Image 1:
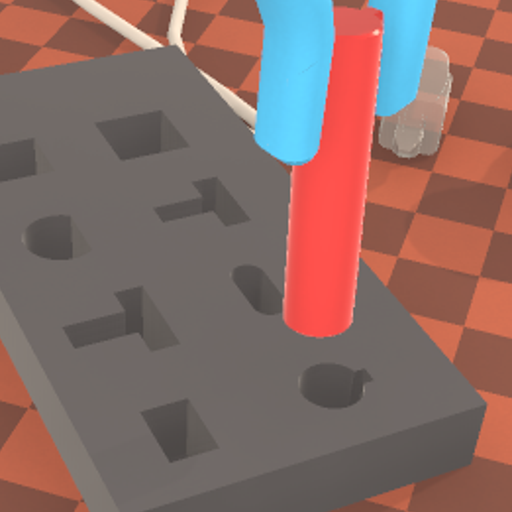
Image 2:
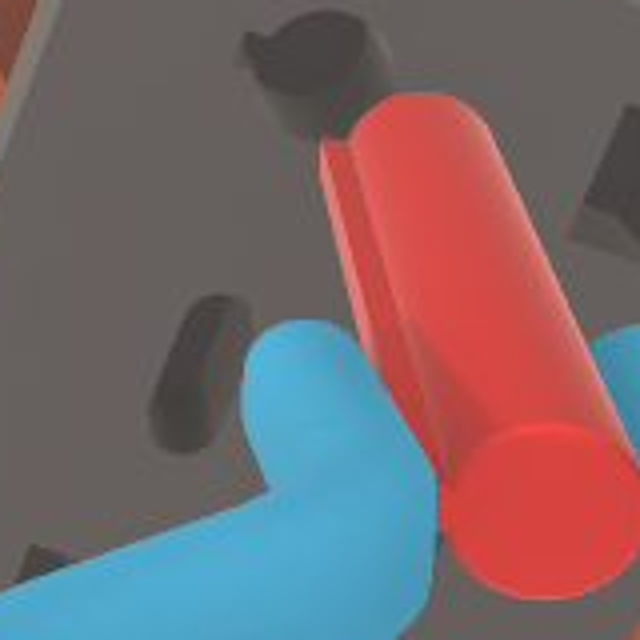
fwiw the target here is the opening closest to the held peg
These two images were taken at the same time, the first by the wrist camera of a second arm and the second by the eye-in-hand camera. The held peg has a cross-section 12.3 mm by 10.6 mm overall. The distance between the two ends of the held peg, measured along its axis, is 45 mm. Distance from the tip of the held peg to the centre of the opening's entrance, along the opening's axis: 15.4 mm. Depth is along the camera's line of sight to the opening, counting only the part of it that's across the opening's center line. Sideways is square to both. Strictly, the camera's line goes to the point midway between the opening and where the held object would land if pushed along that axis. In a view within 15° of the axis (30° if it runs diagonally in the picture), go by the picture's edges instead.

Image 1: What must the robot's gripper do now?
Swing the held peg's back end 2° right and 5° closer to the camera, pivoting on its tip. Turn it 19° clockwise, as seen from its back end. Move the held peg 3.6 mm right and 2.6 mm farther from the camera. Then slide it straight in.
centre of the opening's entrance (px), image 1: x=331, y=385
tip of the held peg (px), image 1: x=317, y=318
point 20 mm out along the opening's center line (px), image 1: x=345, y=287
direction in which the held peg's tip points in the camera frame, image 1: [-0.03, 0.75, 0.67]
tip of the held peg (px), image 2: x=418, y=157
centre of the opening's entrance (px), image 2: x=324, y=77
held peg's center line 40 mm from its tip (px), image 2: x=528, y=460
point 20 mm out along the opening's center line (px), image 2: x=371, y=161
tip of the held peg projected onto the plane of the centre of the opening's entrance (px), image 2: x=378, y=93
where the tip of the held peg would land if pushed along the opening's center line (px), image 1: x=307, y=393
